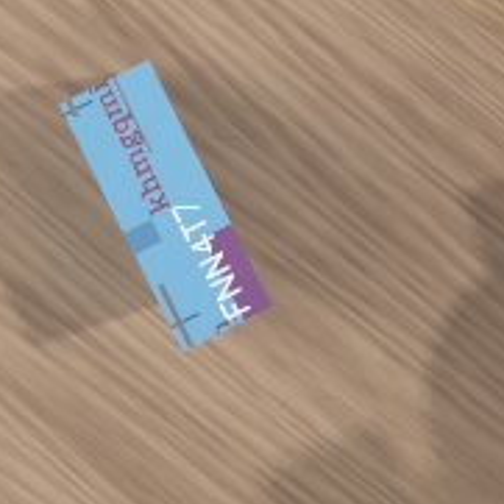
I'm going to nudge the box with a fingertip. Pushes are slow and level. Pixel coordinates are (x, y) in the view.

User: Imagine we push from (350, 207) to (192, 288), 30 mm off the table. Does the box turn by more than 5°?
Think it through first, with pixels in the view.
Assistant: In the view, it goes mostly left.
The center of mass is at (160, 193).
The push's line passes below the center of mass.
Pushing left, below the center of mass, turns it clockwise.
Answer: Yes
